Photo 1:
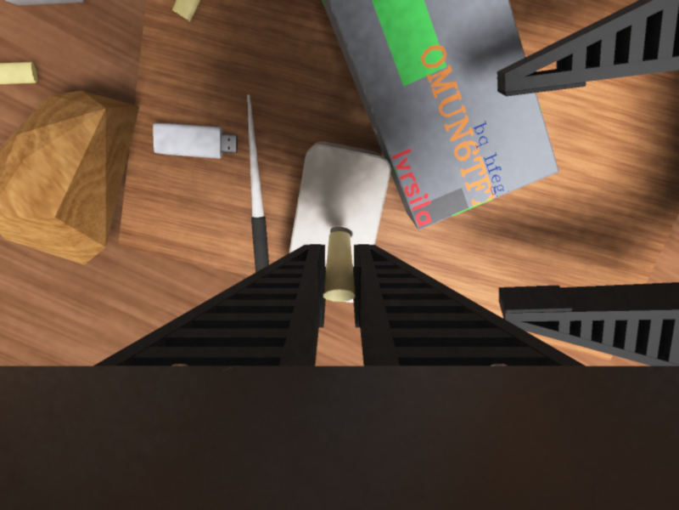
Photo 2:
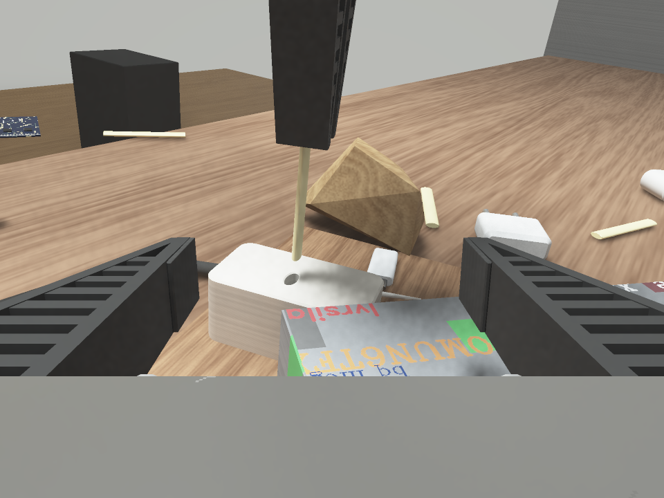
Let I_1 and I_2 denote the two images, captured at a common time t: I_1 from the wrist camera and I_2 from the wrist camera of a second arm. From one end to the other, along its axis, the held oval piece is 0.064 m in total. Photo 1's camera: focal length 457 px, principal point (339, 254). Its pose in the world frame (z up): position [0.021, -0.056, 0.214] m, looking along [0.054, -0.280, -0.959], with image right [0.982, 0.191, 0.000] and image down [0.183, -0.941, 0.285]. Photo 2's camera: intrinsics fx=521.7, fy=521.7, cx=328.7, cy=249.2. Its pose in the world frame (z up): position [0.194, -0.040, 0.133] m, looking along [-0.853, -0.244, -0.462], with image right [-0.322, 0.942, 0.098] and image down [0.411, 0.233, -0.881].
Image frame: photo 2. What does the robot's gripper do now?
Turn the held oval piece 11° clockwise, as seen from its rear end. Shift the held oval piece 1.2 mm left and 0.6 mm toward the camera. Then slide it straight in.
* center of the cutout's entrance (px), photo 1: (341, 232)
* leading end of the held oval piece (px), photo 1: (339, 235)
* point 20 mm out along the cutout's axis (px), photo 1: (341, 245)
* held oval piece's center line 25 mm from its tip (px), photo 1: (339, 253)
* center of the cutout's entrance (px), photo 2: (291, 278)
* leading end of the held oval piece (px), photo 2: (296, 256)
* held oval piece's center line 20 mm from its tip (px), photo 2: (300, 208)
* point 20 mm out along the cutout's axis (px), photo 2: (295, 232)
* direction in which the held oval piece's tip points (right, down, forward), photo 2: [-0.10, 0.88, 0.46]
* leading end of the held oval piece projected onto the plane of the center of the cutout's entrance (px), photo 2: (294, 277)
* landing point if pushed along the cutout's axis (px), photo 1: (339, 230)
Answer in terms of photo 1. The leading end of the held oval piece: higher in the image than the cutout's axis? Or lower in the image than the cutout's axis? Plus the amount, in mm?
higher, 1.1 mm
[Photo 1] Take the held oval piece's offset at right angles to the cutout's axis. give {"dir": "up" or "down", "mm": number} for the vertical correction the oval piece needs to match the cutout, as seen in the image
{"dir": "down", "mm": 1.1}
